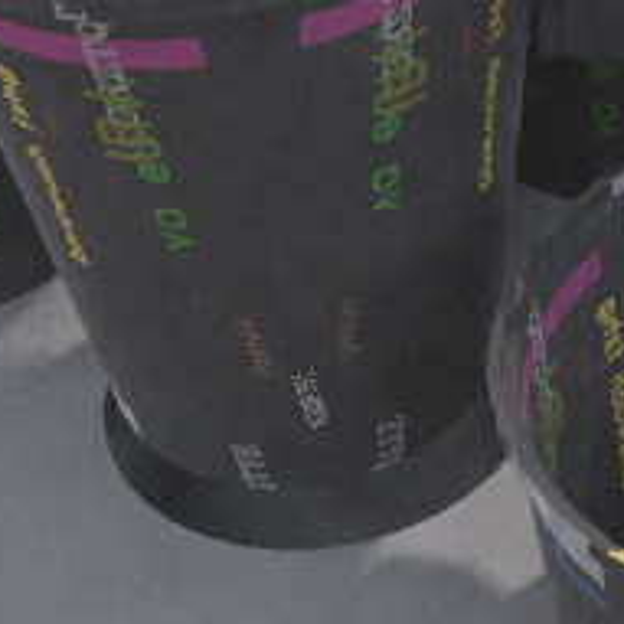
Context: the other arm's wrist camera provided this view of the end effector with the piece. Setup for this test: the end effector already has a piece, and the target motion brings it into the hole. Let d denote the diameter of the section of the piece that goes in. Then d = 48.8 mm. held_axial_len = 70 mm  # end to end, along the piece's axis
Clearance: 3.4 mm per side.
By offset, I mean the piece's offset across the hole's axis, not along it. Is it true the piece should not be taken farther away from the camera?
Yes
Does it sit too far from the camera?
Yes.
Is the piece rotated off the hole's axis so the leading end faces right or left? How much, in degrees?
0°
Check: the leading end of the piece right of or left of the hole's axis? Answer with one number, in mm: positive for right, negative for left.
-1.1
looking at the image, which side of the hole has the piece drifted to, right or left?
left
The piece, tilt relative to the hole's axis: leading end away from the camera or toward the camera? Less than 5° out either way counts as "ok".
ok
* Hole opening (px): (318, 383)
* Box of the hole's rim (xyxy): [104, 238, 540, 549]
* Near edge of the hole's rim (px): (346, 545)
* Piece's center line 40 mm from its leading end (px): (256, 68)
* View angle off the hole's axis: 47°
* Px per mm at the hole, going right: 8.0
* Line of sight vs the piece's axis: 48°
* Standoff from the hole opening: 2.7 mm
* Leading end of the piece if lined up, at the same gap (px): (316, 367)
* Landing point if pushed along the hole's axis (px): (306, 361)
